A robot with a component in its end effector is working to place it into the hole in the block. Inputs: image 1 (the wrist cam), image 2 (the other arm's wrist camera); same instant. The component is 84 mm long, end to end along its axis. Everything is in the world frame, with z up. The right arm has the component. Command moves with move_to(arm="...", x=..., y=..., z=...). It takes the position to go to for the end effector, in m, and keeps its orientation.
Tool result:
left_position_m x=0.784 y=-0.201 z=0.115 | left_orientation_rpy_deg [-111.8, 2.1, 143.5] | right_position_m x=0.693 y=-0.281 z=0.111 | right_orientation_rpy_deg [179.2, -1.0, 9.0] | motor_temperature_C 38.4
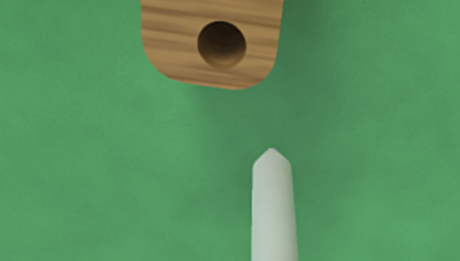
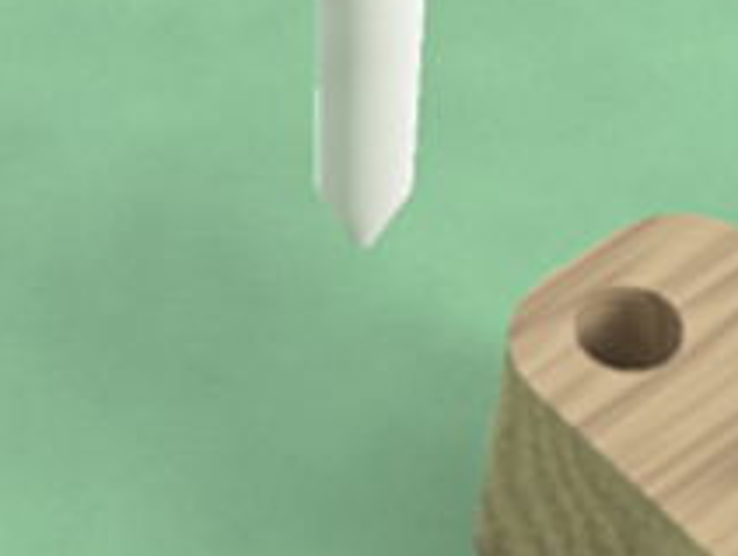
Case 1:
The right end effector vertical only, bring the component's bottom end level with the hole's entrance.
move_to(arm="right", x=0.693, y=-0.281, z=0.109)
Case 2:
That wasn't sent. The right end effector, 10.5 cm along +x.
move_to(arm="right", x=0.798, y=-0.281, z=0.111)
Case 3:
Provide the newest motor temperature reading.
38.4 C
